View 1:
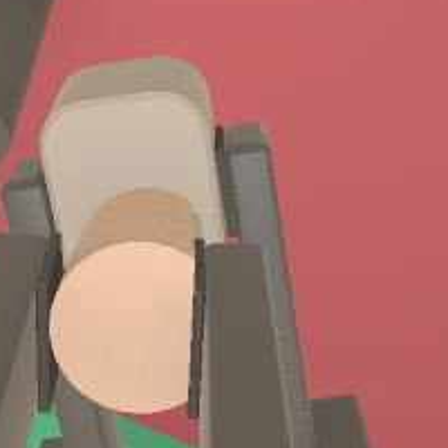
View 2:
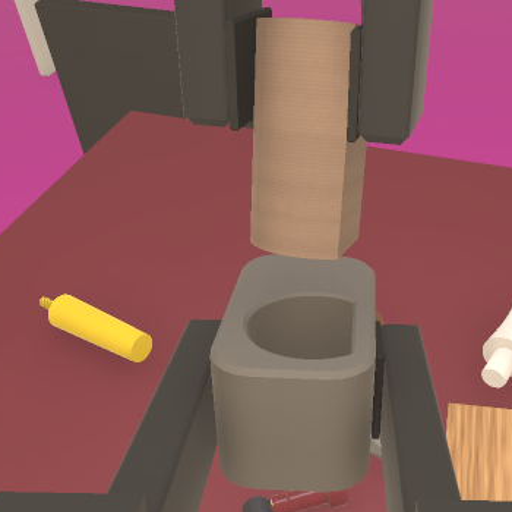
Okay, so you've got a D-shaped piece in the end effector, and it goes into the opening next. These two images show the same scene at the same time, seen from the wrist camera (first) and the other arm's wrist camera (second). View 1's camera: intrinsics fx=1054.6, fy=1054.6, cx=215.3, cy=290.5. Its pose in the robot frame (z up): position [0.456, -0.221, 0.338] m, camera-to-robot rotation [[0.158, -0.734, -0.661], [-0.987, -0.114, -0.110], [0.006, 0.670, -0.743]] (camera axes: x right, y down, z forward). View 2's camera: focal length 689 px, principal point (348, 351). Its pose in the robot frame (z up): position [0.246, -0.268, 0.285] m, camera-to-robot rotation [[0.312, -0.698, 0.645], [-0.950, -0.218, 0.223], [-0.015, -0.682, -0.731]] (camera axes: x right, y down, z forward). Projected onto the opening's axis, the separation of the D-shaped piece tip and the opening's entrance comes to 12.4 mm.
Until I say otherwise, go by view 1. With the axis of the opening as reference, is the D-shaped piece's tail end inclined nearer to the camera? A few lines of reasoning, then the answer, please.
Tip at (148, 258)
30 mm back along its center line: (142, 312)
If it were straight, that would be at (137, 346)
The difference has a component of 32.1 px nearer to the camera
At about 6.32 px/mm, that's 32.1 / 6.32 = 5.1 mm
Its tail end leans asin(5.1 / 30) = 10° that way, so its tip points further from the camera
Answer: yes
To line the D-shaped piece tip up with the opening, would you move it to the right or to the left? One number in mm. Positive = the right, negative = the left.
2.7
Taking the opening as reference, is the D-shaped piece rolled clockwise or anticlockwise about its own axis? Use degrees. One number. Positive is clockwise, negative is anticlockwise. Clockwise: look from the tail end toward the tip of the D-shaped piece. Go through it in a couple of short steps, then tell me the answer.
Across its tip, its midline runs from (92, 256) to (204, 261)
Matched to the opening, that would run from (92, 266) to (204, 251)
So it's rolled about 11° clockwise
Answer: 11
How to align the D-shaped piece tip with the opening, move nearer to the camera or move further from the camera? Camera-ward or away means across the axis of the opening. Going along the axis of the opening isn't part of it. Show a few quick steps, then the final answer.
View 1: tip at (148, 258), opening at (162, 273)
View 2: tip at (313, 243), opening at (313, 322)
Let g be the gap along the axis, d the offset away from view 1's camera, and s the offset to the right in view 1
s ≈ -2.7 mm
In view 1 it looks -2.3 mm out along the axis: 0.42 g + 0.91 d + 0.02 s = -2.3
In view 2 it looks 15.0 mm out along the axis: 0.88 g - 0.45 d - 0.15 s = 15.0
Solving: g = 12.4 mm, d = -8.2 mm
Answer: further
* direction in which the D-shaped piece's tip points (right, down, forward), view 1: [-0.03, -0.28, 0.96]
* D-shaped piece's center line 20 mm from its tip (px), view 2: (320, 133)
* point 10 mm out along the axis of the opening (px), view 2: (313, 274)
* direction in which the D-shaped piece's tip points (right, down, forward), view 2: [-0.08, 0.93, 0.37]
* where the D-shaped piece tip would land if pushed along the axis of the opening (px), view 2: (313, 301)
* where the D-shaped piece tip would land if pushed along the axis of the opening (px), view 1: (152, 230)
